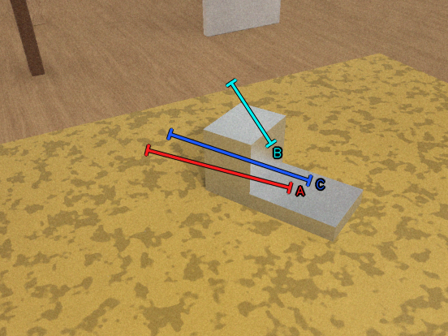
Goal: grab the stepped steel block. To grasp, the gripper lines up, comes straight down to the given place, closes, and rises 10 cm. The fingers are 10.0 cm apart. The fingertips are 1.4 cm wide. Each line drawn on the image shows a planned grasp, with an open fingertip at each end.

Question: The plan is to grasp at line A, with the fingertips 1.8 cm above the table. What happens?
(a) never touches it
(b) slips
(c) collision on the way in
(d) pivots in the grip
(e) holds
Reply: e
